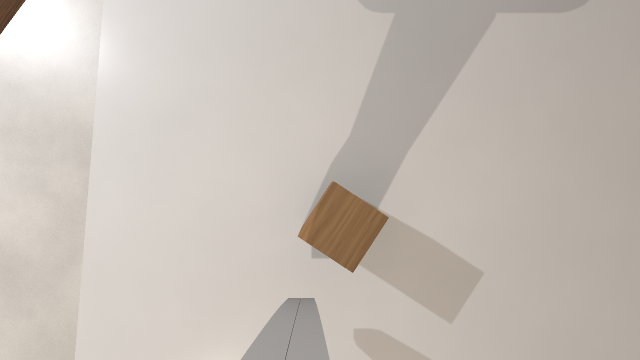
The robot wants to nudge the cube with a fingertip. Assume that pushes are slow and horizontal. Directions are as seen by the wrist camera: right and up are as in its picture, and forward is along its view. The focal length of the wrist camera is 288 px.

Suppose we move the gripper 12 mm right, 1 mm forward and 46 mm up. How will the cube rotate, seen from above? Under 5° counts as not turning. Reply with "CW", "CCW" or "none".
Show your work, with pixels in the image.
The push goes from (301, 304) to (323, 219).
In the image, it goes mostly up.
The center of mass is at (340, 222).
The push's line passes left of the center of mass.
Pushing up, left of the center of mass, turns it clockwise.
Answer: CW
